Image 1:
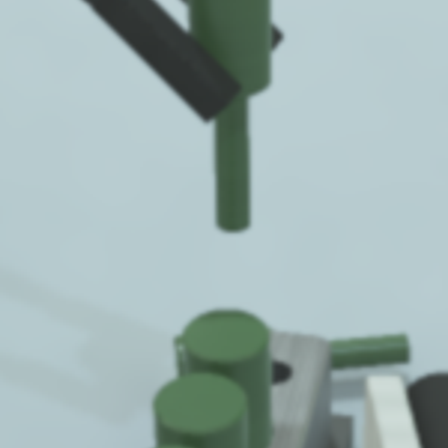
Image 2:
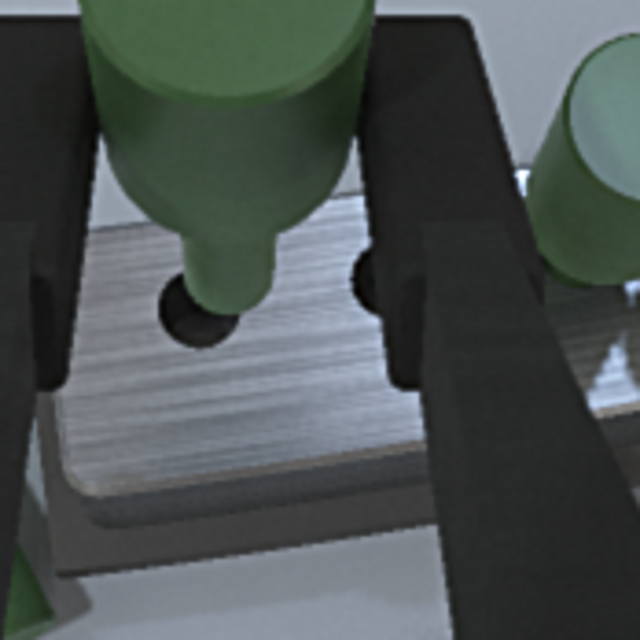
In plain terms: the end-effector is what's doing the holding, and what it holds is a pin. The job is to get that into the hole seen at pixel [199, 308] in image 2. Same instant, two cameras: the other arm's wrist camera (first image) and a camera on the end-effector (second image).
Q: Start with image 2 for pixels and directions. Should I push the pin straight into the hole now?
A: Not yet. Shift the pin 3 mm left and 7 mm up in the image. Then guide it straight in.
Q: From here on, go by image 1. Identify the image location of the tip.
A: (233, 223)
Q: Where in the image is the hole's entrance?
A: (273, 372)
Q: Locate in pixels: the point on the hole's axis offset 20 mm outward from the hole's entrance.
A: (271, 293)
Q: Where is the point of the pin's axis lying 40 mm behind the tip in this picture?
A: (229, 44)
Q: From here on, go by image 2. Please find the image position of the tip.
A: (229, 271)
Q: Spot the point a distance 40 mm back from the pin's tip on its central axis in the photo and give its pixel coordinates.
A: (227, 78)
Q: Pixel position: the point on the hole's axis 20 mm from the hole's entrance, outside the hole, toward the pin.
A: (196, 251)
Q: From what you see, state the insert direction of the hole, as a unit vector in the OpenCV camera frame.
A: [0.00, 0.47, 0.88]
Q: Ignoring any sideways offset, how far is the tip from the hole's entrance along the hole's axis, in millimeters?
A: 37 mm
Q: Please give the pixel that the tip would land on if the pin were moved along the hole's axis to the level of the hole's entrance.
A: (229, 374)
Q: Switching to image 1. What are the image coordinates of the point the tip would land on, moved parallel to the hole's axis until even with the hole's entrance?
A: (238, 373)
